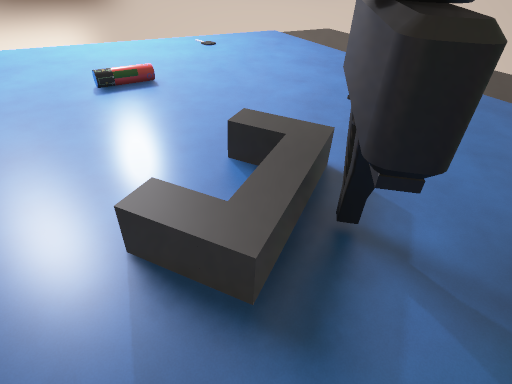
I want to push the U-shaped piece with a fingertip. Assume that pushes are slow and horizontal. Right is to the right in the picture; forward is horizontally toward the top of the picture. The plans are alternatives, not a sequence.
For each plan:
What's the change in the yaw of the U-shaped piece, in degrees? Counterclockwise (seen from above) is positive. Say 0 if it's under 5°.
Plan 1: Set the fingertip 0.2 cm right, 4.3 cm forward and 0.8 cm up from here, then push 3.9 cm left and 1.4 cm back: 12
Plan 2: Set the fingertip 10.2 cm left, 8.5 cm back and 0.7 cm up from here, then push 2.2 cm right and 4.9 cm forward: 0
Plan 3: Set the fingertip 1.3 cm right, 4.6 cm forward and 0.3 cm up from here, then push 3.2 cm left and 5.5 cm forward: 16
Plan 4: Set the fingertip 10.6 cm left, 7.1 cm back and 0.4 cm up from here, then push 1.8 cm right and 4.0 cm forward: 0
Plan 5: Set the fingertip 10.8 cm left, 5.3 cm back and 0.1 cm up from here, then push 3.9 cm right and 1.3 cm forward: 13
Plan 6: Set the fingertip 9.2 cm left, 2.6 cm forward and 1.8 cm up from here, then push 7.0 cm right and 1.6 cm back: 15
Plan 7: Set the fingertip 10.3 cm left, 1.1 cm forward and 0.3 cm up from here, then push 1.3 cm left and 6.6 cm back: 23
